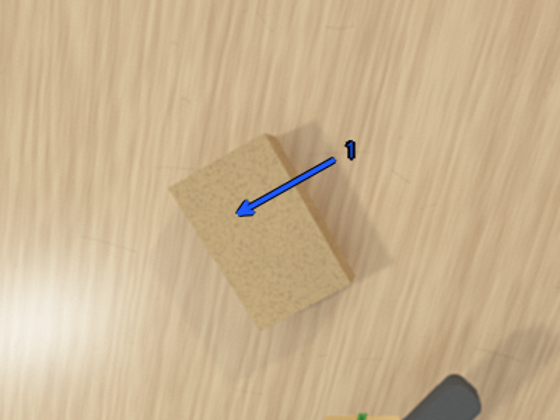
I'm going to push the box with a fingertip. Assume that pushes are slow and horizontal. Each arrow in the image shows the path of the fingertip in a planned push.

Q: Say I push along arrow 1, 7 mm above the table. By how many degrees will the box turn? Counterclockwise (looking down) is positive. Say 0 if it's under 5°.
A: 40
